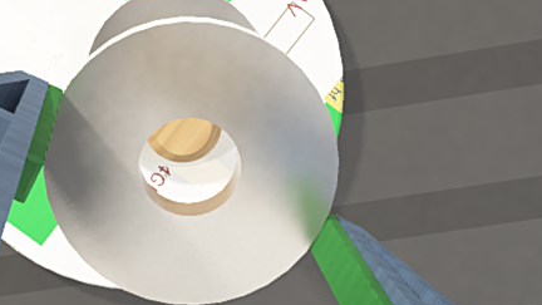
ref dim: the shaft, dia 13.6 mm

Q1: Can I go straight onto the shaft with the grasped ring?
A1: Yes. It's lined up and straight, so slide it straight on.

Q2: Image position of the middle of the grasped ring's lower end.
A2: (187, 156)

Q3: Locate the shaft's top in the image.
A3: (182, 127)

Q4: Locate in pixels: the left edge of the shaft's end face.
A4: (154, 127)

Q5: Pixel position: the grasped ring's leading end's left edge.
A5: (48, 154)

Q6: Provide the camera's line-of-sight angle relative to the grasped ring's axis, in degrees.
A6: 17 deg

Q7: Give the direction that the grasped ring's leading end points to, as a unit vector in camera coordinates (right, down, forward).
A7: [0.04, -0.17, 0.99]

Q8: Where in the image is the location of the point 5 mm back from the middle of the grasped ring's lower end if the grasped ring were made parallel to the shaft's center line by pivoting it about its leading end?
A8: (189, 166)

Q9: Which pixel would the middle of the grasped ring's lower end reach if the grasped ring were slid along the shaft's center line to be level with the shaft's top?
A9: (184, 127)

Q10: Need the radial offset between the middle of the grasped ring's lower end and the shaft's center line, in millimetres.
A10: 0.2 mm
